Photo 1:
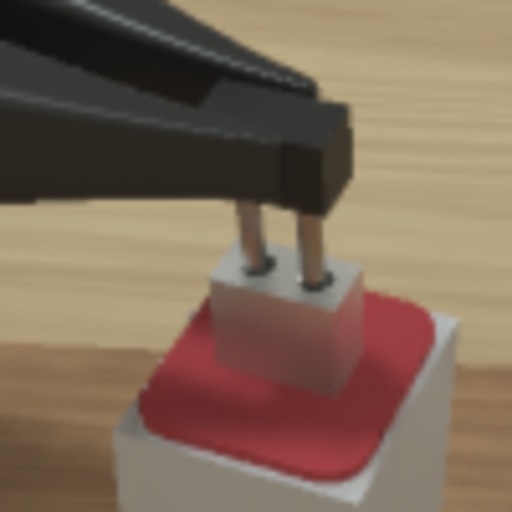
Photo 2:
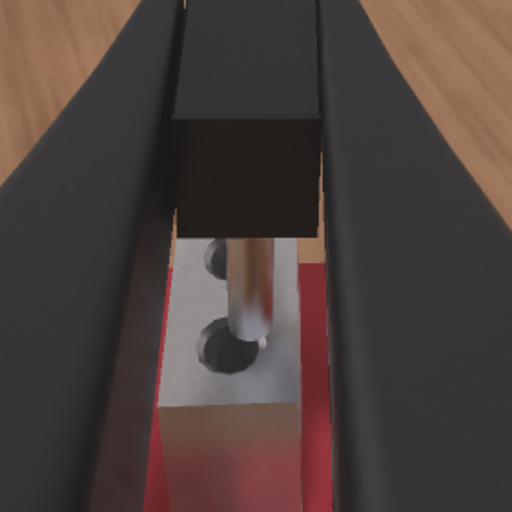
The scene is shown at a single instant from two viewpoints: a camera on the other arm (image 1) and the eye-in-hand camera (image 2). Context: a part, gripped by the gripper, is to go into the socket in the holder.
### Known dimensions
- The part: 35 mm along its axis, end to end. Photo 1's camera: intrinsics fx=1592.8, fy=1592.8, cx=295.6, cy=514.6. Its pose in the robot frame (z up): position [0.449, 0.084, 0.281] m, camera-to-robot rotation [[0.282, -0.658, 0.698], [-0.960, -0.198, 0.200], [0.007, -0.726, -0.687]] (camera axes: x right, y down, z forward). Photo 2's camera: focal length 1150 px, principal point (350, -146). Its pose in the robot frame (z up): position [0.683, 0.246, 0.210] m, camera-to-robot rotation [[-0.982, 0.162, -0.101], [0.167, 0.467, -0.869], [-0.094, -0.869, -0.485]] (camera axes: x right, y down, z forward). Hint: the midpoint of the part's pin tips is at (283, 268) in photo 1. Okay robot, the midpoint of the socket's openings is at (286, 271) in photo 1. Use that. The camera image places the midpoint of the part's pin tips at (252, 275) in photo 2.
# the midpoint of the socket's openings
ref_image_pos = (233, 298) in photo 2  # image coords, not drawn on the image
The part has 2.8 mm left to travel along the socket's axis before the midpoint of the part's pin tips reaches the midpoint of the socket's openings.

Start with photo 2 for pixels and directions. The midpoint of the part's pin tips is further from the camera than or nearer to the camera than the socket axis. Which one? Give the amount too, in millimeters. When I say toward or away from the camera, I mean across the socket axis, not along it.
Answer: 0.4 mm further
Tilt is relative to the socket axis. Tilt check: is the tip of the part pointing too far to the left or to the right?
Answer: left
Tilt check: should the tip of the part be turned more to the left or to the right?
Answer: right
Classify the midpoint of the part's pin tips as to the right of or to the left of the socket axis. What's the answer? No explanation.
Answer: right
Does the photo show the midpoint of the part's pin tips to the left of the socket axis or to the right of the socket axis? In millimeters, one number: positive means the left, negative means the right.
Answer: -2.2
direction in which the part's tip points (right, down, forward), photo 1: [0.07, 0.64, 0.76]
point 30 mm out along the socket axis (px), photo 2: (218, 90)
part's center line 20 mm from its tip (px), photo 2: (251, 142)
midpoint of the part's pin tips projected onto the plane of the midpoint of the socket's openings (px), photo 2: (253, 293)
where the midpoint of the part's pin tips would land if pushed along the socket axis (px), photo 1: (284, 279)
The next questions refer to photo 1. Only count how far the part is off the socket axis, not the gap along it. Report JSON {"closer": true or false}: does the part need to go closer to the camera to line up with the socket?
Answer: {"closer": false}
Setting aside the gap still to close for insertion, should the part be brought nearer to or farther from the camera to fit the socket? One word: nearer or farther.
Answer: farther
